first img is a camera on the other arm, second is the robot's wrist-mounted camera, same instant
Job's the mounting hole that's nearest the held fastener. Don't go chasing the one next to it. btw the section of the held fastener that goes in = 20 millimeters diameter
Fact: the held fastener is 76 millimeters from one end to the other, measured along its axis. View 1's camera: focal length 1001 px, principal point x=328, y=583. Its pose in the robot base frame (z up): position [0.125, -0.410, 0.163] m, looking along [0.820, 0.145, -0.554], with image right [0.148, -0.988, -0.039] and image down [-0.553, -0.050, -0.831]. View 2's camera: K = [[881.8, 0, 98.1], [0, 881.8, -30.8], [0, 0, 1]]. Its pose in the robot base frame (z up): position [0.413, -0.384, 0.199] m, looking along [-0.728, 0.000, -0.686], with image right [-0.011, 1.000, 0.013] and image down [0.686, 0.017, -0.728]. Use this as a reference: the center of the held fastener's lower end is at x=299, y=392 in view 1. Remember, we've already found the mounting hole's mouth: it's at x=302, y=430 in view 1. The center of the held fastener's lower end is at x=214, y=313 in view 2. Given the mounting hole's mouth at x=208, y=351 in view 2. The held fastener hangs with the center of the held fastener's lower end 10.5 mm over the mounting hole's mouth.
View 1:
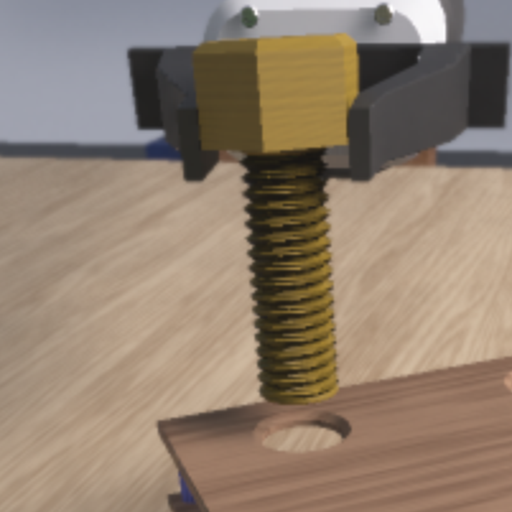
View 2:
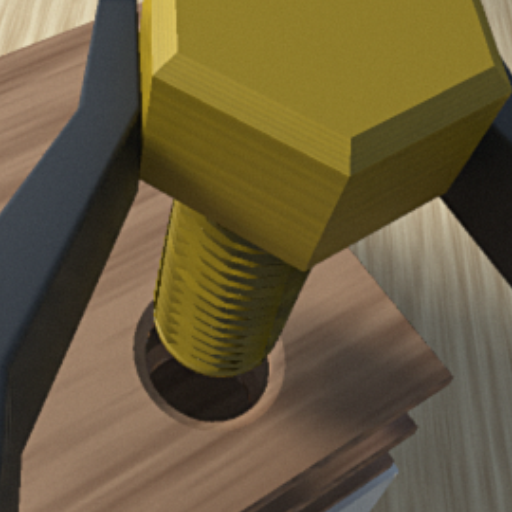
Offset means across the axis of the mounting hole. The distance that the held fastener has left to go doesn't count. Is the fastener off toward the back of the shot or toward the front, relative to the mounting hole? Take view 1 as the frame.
Toward the front

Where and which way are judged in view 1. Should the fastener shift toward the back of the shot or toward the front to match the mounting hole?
Toward the back

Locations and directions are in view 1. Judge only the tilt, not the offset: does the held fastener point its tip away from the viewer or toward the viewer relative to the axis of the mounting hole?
toward

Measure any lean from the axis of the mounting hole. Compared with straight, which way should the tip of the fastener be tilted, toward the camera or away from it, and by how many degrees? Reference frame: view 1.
Away from the camera, 4°

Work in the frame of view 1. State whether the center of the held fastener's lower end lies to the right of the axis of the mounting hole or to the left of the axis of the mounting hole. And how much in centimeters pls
0.03 cm left
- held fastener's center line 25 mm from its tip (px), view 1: x=292, y=288
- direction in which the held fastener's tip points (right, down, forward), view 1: [0.05, 0.87, 0.49]
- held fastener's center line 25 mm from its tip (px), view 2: x=239, y=241
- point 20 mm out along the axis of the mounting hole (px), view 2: x=222, y=292
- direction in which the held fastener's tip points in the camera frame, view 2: [-0.03, 0.68, 0.74]
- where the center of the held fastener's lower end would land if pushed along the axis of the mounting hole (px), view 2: x=208, y=343
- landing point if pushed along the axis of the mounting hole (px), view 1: x=301, y=432
